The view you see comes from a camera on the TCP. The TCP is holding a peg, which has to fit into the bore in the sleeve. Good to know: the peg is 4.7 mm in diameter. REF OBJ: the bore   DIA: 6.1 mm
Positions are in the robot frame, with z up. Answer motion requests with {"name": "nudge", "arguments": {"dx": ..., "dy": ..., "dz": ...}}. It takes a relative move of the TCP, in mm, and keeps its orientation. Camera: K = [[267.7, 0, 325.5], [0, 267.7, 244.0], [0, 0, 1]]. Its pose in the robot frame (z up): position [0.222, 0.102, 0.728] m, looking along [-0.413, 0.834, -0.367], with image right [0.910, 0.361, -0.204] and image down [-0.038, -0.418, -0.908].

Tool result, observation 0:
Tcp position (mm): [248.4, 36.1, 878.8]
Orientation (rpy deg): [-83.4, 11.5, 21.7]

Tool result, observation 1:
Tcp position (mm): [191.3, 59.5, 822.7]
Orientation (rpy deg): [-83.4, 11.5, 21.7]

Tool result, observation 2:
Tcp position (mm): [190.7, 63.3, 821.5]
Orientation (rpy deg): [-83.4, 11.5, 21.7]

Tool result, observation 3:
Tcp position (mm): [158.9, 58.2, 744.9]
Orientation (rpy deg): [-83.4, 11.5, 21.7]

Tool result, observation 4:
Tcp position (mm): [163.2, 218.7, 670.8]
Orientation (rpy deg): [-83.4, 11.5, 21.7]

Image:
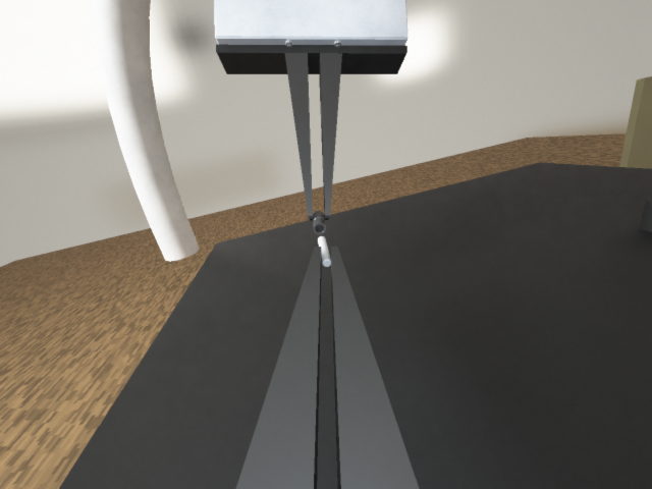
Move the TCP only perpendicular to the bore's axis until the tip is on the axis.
{"name": "nudge", "arguments": {"dx": -1.2, "dy": 0.1, "dz": -4.3}}
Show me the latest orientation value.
[-83.4, 11.5, 21.7]
